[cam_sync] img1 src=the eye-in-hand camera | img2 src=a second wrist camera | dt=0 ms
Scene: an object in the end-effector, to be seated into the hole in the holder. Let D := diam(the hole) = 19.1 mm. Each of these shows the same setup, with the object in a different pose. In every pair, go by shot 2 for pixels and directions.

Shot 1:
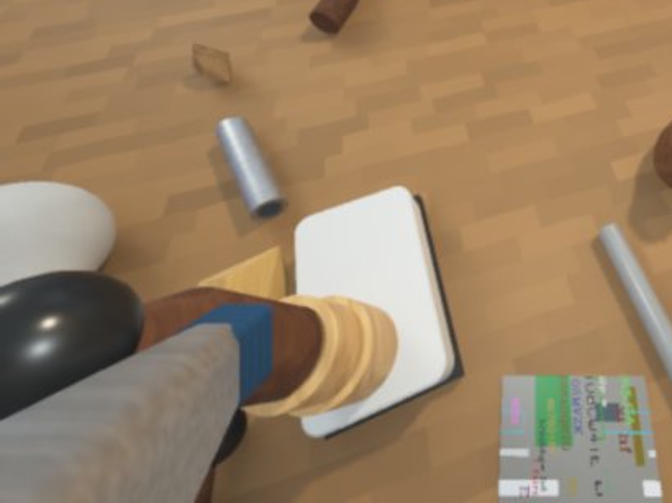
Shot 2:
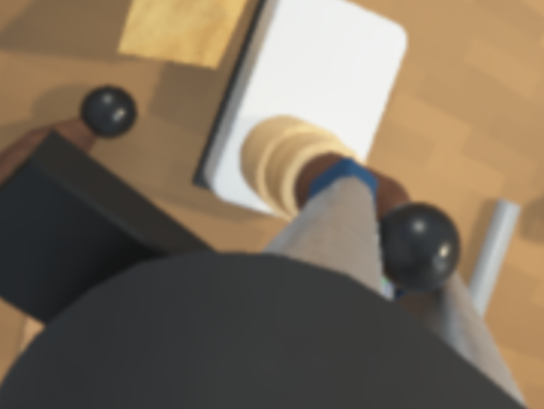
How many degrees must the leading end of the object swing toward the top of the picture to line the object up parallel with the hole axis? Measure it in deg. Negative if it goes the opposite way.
0
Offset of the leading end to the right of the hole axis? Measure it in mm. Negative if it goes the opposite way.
0.0
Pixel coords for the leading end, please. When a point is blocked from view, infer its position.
(328,188)
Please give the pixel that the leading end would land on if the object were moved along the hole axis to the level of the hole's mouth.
(327,187)

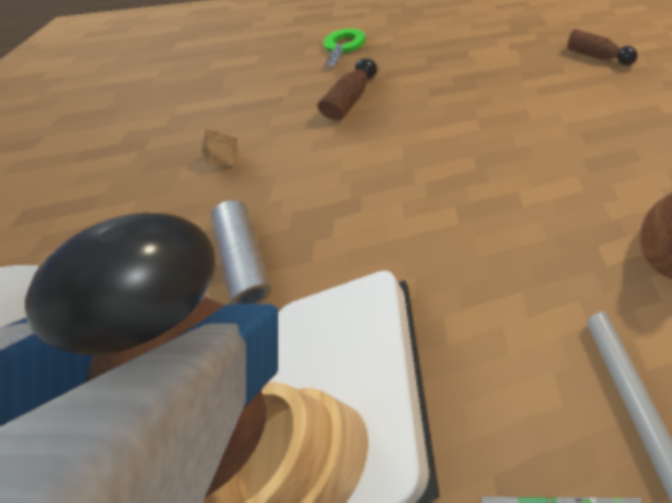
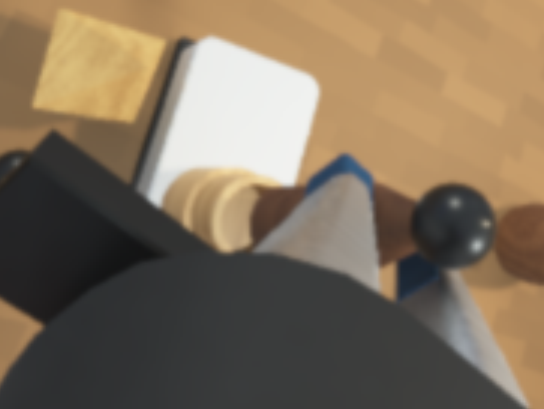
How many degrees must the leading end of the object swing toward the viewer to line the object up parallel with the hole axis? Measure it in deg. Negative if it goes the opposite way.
-17
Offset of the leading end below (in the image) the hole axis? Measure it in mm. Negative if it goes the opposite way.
0.1
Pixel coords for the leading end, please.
(278,224)
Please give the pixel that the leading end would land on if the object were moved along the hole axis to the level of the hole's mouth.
(256,220)
